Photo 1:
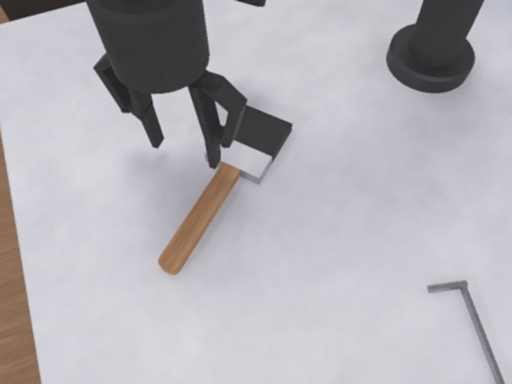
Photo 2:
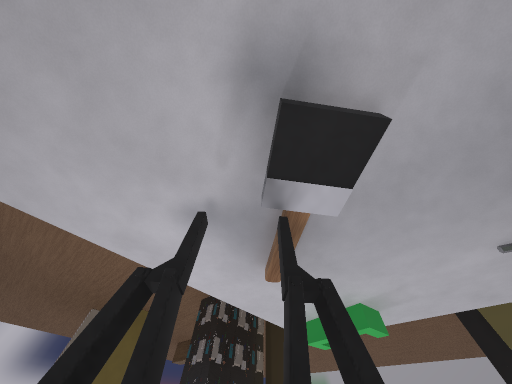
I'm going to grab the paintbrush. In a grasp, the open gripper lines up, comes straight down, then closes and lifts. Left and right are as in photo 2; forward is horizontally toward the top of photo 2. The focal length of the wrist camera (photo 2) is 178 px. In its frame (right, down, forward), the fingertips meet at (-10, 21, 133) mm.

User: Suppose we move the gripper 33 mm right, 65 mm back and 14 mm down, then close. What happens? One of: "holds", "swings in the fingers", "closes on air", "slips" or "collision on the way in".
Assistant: holds

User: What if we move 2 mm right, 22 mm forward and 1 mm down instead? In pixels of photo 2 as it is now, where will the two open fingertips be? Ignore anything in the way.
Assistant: (205, 194) and (283, 198)
